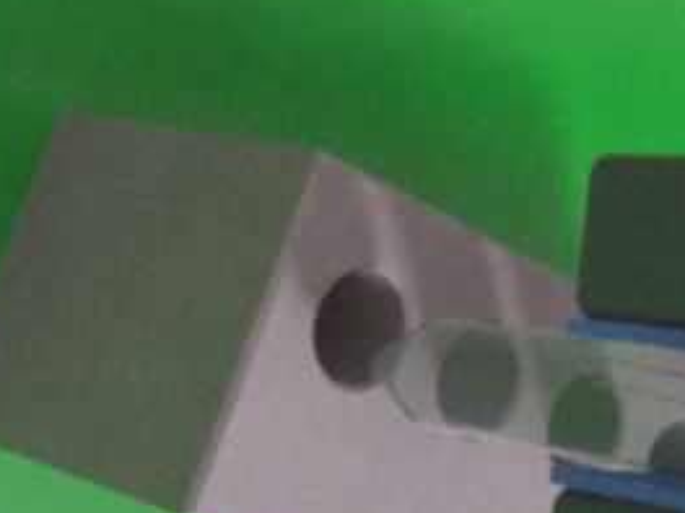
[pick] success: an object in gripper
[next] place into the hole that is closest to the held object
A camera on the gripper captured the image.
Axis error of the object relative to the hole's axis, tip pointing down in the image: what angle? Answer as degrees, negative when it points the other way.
3
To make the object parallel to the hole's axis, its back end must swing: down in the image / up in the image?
Down
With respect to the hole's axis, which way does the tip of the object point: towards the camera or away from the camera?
Away
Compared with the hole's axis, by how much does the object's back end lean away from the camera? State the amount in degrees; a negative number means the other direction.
-5
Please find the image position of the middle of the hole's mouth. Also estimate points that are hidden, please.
(363, 328)
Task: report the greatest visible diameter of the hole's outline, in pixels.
118
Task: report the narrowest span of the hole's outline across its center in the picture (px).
90
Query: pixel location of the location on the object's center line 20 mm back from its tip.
(523, 387)
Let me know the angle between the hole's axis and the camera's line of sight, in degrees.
40
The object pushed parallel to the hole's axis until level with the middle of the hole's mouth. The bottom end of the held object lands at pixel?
(373, 363)
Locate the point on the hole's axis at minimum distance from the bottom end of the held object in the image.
(371, 330)
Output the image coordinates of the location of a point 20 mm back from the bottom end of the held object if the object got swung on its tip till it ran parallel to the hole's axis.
(536, 405)
